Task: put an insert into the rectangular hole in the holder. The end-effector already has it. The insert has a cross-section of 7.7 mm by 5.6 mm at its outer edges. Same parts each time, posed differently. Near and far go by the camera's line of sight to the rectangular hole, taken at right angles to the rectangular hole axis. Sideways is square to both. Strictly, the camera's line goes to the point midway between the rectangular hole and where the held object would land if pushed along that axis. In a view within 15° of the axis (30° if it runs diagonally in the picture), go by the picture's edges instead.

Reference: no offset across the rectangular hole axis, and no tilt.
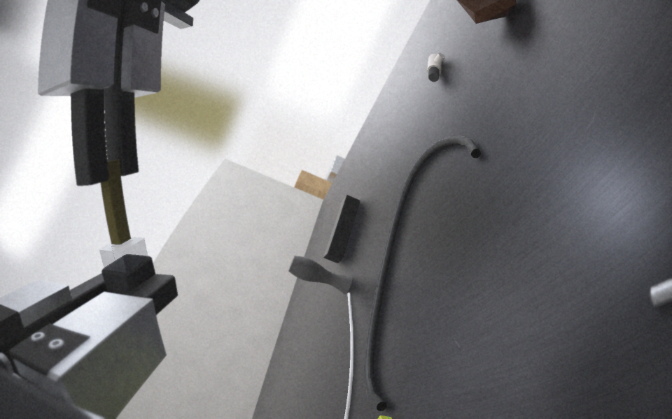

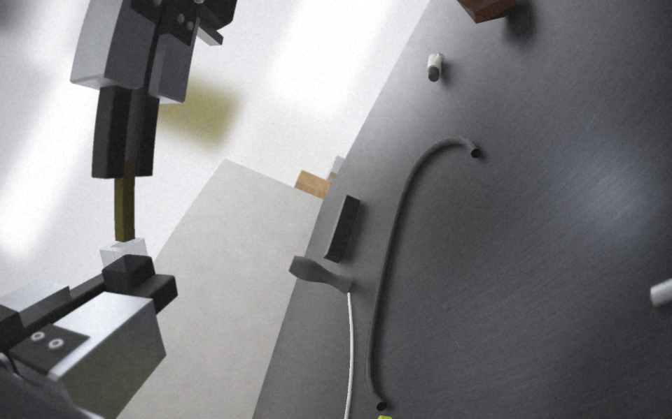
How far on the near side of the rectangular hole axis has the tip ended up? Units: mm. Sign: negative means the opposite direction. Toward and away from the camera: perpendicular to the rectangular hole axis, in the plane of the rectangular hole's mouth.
-1.5
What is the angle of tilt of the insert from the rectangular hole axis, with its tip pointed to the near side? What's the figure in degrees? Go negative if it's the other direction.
1
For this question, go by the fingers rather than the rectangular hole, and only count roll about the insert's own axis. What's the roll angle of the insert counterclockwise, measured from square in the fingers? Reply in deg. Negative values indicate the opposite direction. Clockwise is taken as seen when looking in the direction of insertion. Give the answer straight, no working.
0
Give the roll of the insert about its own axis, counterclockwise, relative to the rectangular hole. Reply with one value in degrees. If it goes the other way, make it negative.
-2
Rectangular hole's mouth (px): (121,243)
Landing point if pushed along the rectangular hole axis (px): (125,241)

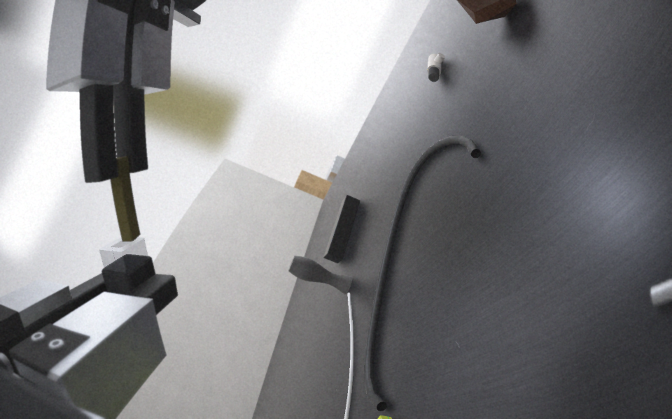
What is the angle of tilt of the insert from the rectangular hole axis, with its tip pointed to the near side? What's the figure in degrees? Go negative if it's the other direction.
-2
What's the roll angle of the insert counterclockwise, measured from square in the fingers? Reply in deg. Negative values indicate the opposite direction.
11
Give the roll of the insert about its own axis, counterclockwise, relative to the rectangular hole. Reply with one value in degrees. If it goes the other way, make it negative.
11
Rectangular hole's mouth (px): (121,243)
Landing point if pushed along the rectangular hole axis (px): (132,242)

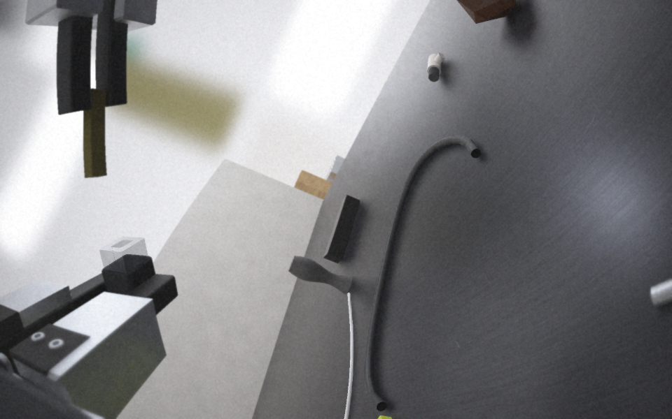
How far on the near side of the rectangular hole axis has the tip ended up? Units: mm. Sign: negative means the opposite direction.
5.7
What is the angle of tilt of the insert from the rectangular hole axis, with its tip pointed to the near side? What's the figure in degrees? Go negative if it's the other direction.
9
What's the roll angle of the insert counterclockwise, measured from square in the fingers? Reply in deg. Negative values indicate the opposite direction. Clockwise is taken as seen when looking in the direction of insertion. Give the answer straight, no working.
1
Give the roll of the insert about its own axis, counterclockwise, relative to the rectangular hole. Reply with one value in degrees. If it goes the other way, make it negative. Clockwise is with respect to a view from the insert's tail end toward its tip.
-1
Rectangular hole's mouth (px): (121,243)
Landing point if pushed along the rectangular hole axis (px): (109,251)

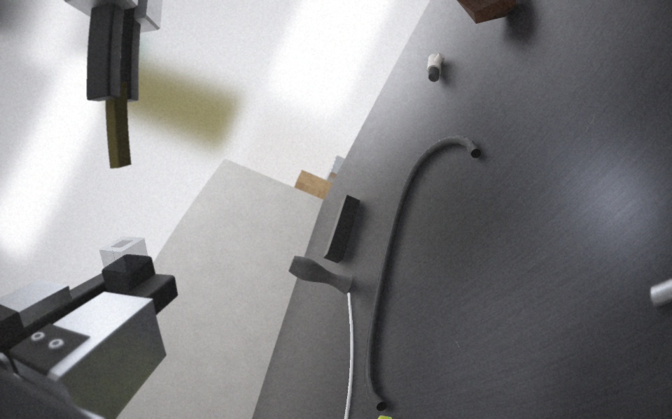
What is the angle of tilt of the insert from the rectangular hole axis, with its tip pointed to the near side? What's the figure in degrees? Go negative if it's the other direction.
-2
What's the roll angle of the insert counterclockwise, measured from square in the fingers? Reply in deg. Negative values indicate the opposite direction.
-18
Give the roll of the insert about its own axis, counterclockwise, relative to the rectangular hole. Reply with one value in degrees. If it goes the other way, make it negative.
0
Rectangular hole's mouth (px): (121,243)
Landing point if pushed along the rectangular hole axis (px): (132,242)
